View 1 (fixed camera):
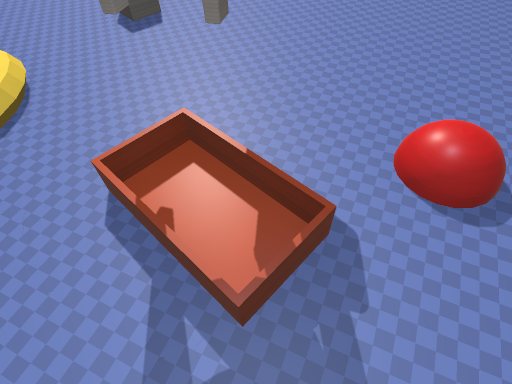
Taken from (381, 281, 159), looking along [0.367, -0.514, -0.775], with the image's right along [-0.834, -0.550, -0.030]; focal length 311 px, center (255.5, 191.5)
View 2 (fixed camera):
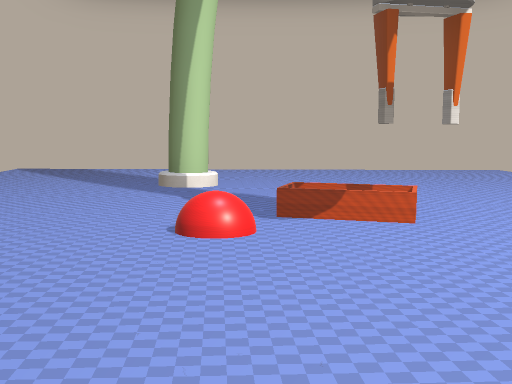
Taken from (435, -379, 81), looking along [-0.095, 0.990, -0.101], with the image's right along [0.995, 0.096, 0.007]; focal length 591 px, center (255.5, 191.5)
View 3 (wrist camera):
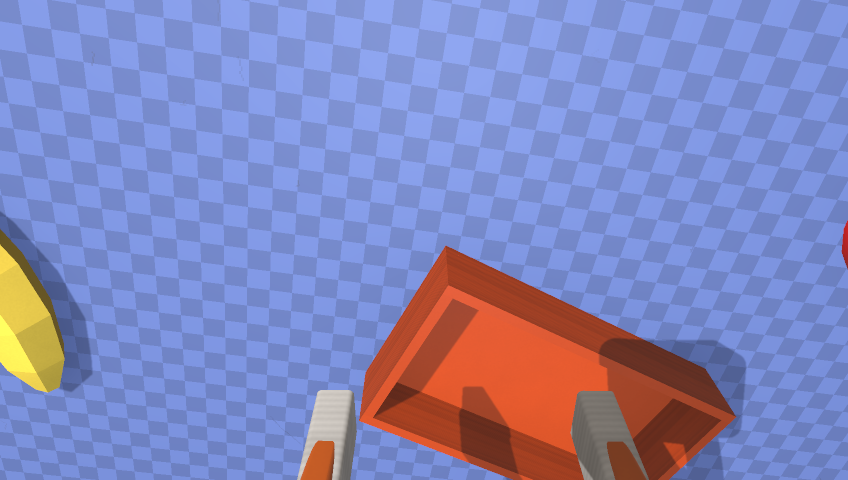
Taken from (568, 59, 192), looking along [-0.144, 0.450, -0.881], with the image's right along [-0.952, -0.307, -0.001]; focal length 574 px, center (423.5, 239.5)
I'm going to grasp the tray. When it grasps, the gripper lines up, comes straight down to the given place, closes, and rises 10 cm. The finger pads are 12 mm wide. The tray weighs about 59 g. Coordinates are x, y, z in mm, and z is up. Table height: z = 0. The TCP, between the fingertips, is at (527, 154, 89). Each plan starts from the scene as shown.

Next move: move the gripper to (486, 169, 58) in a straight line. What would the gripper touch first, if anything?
Nothing

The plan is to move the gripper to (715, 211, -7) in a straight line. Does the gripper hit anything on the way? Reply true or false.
true

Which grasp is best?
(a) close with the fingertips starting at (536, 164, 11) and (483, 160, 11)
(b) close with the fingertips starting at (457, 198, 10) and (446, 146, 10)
(b)
